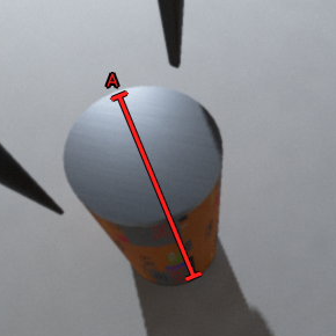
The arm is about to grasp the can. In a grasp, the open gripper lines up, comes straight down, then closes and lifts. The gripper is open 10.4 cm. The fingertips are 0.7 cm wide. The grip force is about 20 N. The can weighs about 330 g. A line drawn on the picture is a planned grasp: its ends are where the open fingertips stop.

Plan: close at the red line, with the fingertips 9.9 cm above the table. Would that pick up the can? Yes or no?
Yes
